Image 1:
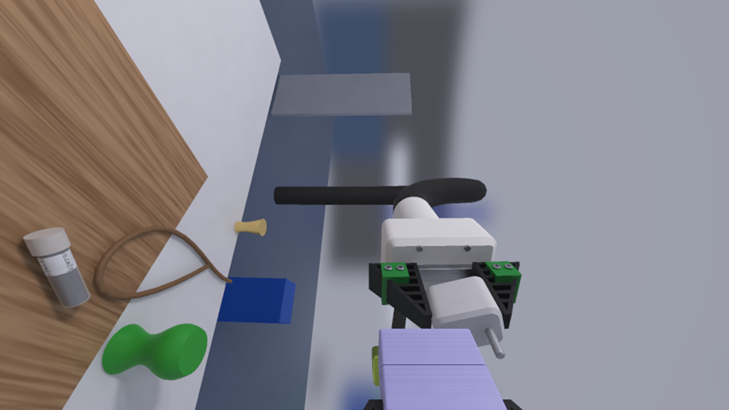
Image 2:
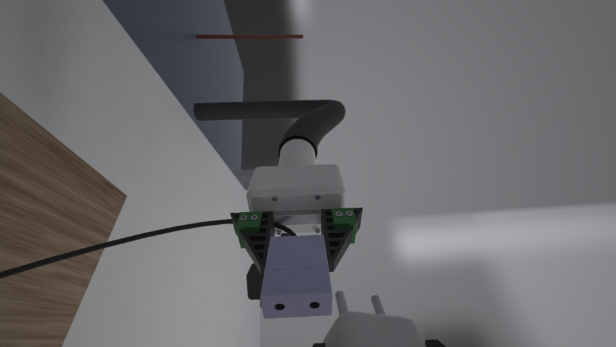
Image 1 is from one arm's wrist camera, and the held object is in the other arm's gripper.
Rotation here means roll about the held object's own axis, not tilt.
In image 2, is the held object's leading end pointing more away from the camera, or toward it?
away
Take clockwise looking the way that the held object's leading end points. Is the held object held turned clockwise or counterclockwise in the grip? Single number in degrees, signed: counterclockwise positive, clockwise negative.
-19
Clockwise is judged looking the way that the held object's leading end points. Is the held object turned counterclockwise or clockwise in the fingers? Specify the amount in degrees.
clockwise, 19°
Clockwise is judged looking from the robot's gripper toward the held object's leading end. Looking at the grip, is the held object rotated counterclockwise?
no
